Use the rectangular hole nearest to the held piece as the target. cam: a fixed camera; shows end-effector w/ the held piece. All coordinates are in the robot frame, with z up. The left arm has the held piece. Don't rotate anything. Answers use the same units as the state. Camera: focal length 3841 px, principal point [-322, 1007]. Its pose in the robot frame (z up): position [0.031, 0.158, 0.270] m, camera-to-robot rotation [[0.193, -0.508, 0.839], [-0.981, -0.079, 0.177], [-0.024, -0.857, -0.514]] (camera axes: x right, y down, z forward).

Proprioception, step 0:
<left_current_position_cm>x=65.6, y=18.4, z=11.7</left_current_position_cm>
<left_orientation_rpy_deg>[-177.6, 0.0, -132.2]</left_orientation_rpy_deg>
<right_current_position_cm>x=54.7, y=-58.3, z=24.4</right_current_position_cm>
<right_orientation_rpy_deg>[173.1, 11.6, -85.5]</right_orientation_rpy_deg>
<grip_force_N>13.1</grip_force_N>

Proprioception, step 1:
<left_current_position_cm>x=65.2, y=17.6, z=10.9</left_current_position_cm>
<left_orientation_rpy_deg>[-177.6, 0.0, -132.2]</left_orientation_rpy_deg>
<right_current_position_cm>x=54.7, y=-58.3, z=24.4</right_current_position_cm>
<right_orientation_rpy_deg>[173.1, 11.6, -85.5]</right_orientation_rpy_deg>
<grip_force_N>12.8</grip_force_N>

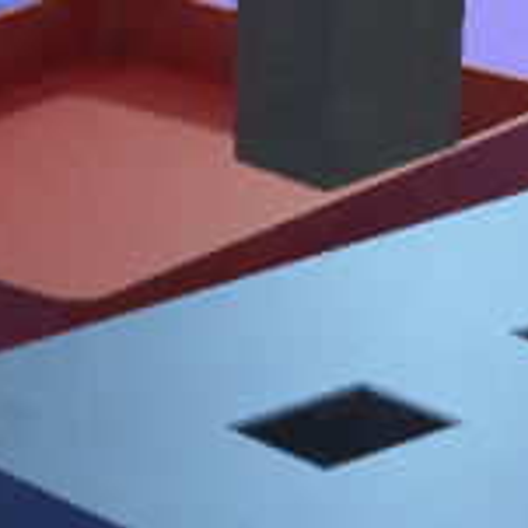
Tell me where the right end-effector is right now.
x=54.7, y=-58.3, z=24.4
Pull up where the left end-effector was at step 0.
x=65.6, y=18.4, z=11.7
